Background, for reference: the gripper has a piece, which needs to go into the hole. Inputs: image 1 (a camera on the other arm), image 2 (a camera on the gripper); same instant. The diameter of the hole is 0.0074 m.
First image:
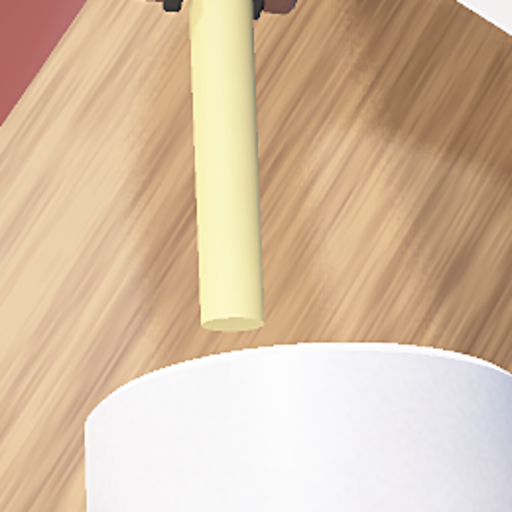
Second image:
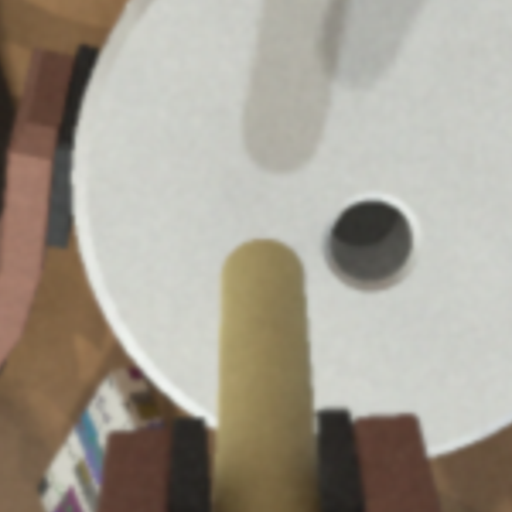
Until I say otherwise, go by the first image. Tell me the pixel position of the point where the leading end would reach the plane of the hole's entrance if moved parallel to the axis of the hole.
(236, 404)
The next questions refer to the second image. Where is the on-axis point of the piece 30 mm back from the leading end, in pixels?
(266, 445)
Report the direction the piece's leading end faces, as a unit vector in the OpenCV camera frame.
[0.00, -0.51, 0.86]
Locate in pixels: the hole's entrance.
(372, 242)
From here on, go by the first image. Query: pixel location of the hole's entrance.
(322, 406)
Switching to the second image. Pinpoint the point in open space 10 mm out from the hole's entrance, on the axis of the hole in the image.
(380, 269)
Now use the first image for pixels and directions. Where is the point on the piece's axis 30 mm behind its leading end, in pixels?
(222, 54)
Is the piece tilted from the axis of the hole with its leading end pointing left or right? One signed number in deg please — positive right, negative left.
-0.9
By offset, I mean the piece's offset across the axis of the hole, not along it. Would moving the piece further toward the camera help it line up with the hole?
No
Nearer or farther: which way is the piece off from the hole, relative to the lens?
Nearer
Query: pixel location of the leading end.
(233, 324)
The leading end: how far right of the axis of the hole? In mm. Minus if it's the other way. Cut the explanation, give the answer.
-9
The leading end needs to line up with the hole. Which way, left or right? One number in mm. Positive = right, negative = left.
9
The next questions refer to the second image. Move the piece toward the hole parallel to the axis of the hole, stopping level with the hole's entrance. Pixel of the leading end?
(260, 253)
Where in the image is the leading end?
(262, 278)
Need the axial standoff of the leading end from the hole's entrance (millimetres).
9 mm
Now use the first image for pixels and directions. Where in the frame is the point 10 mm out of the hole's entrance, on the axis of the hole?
(317, 321)
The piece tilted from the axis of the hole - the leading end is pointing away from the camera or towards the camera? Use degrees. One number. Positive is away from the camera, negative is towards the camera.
9.0
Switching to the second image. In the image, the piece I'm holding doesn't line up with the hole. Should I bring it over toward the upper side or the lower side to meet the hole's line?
upper
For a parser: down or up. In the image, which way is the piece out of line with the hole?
down
